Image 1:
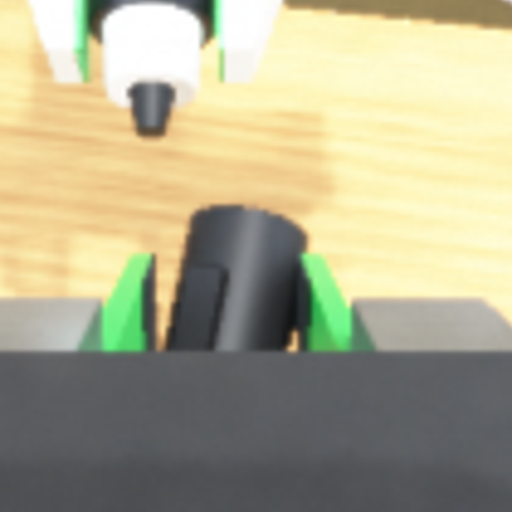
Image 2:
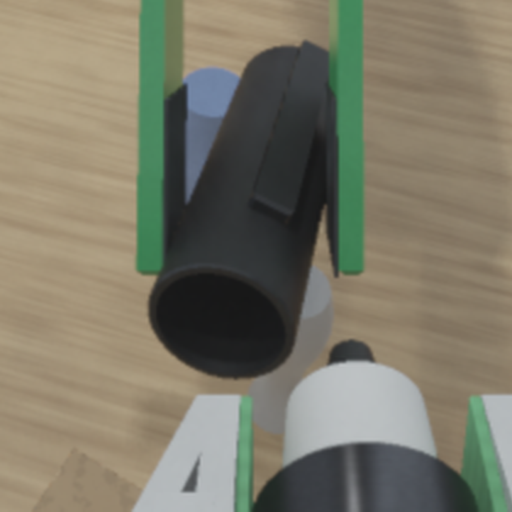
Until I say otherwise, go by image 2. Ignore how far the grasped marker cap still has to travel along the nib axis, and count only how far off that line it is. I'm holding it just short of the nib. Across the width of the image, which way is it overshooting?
To the left.
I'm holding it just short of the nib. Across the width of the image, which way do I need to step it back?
To the right.
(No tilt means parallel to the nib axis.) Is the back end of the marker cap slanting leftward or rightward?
It slants rightward.
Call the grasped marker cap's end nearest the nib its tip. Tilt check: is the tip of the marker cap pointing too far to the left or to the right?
left
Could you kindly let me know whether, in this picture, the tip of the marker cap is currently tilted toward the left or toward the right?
The tip is tilted toward the left.
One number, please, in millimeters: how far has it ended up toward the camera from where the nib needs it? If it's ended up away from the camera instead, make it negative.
-8.9 mm
